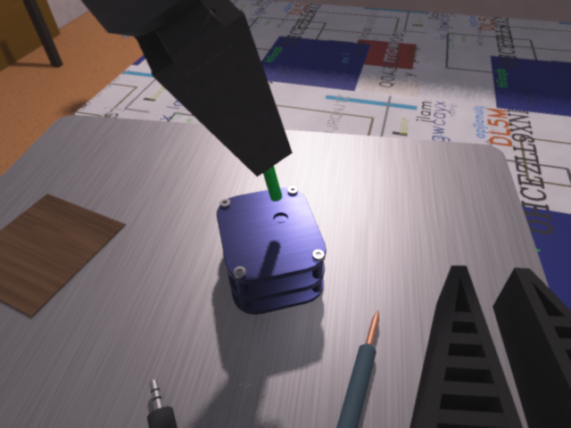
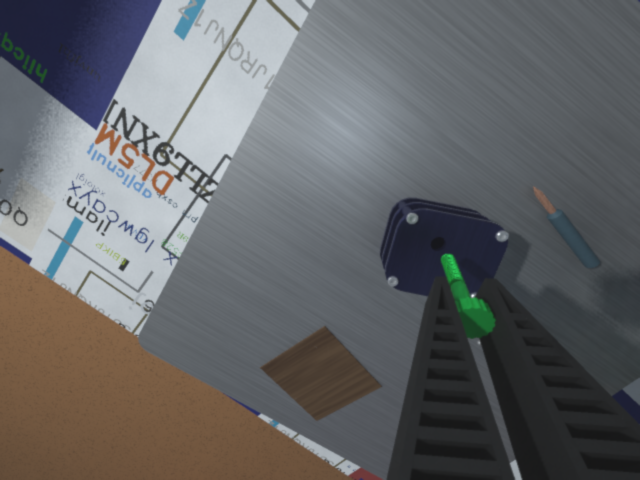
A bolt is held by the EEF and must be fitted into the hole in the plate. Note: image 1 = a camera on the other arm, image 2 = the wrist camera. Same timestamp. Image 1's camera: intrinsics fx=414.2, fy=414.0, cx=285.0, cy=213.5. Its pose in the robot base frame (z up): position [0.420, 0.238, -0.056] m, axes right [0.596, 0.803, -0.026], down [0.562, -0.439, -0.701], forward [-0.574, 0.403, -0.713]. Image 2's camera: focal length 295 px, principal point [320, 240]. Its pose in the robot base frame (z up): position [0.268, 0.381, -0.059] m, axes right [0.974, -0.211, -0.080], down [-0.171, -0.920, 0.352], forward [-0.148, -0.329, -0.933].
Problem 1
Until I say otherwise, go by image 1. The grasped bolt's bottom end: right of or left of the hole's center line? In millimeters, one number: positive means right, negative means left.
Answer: -1.5

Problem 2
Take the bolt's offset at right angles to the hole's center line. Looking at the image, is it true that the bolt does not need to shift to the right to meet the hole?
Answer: No

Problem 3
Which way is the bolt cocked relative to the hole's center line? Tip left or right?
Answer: Right

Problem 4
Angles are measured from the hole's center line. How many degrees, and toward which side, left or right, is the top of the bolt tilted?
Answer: 10 degrees, left

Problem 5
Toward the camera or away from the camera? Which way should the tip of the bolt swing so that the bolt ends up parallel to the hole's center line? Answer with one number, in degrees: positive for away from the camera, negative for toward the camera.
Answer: 2

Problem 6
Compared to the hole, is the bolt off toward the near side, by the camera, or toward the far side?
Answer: Toward the near side, 0.9 mm.

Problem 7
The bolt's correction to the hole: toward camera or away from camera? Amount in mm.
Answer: Away from camera, 0.9 mm.
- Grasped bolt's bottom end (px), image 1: [276, 197]
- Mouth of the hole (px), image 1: [280, 217]
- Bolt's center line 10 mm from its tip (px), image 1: [271, 181]
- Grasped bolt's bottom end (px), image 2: [447, 258]
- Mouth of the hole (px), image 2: [438, 244]
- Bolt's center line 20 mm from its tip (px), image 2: [457, 285]
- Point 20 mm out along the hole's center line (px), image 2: [451, 260]
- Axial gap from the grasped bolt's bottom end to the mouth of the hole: 14.4 mm
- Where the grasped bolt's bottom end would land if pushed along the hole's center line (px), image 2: [438, 247]
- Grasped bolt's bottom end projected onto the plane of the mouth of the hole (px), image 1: [277, 219]

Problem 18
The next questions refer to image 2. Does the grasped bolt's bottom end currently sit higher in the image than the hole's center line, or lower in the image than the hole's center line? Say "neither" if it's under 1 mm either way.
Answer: Lower

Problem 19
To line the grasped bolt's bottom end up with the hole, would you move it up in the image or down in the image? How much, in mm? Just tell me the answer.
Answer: 1.7 mm up
